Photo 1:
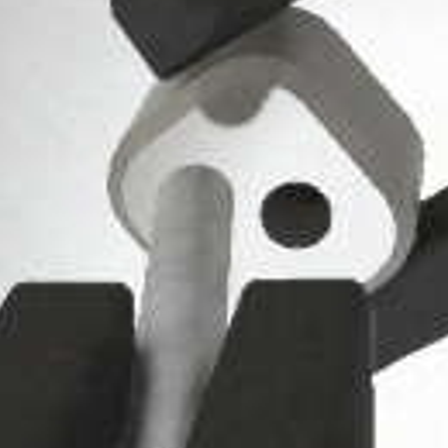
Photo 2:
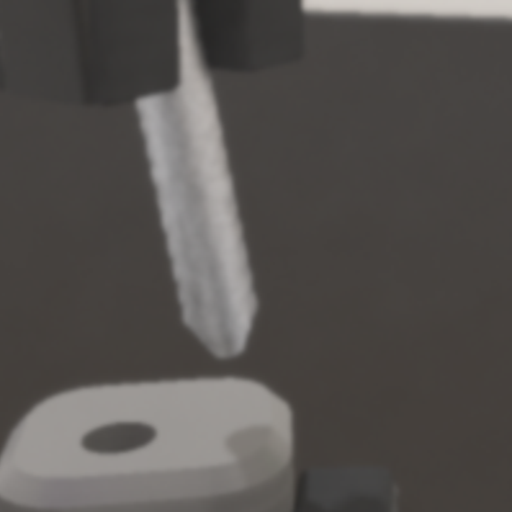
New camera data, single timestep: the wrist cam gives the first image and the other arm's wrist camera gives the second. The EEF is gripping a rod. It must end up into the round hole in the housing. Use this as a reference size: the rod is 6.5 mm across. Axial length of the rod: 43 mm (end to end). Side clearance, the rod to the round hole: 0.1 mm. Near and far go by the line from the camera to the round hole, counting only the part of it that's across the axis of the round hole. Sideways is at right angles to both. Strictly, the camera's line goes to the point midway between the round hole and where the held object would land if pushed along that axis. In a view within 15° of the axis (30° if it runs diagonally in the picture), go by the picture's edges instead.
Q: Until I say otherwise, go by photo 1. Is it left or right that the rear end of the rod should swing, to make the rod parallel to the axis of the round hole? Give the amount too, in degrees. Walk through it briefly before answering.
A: Leading end at (197, 176)
30 mm back along its center line: (175, 385)
If it were straight, that would be at (116, 356)
The difference has a component of 65.7 px right
At about 14.26 px/mm, that's 65.7 / 14.26 = 4.6 mm
Its rear end leans asin(4.6 / 30) = 9° that way, so its leading end points left
Final answer: Left, 9°

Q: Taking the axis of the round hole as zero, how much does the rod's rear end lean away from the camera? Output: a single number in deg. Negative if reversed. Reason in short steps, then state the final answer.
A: If it were straight, the rod would be seen about 26° from end-on
It's seen about 29° from end-on
Its rear end leans 29 - 26 = 3° farther from the camera, so its leading end points closer to the camera
Final answer: 3

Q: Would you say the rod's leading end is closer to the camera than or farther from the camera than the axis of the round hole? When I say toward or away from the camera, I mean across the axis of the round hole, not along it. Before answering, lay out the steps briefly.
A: Photo 1: leading end at (197, 176), round hole at (296, 215)
Photo 2: leading end at (229, 351), round hole at (119, 437)
Let g be the gap along the axis, d the offset away from photo 1's camera, and s the offset to the right in photo 1
s ≈ -9.4 mm
In photo 1 it looks -0.9 mm out along the axis: 0.44 g + 0.89 d + 0.05 s = -0.9
In photo 2 it looks 6.3 mm out along the axis: 0.91 g + 0.37 d - 0.16 s = 6.3
Solving: g = 6.8 mm, d = -3.9 mm
Final answer: Closer
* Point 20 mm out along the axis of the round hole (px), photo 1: (262, 325)
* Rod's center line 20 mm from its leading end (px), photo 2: (185, 145)
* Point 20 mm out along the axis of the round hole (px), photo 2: (106, 223)
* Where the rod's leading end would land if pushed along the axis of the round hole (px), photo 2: (232, 422)
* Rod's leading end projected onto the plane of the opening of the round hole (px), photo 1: (212, 144)
